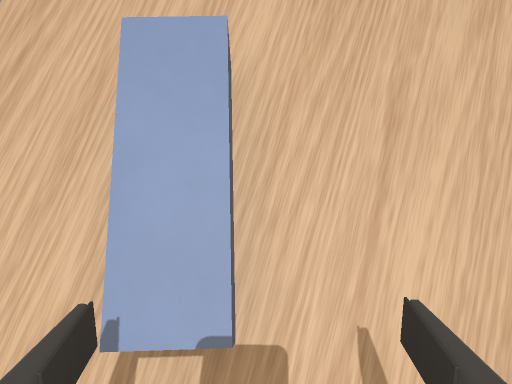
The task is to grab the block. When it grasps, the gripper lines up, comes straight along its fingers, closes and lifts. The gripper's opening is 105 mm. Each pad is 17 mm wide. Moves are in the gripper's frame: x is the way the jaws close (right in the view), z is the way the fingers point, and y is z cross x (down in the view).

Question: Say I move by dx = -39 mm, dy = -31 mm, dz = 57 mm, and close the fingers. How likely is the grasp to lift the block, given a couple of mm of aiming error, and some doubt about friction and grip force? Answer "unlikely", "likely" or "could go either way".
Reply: could go either way

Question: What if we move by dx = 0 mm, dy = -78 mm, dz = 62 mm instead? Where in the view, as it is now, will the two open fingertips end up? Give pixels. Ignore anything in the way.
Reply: (127, 88) and (366, 87)
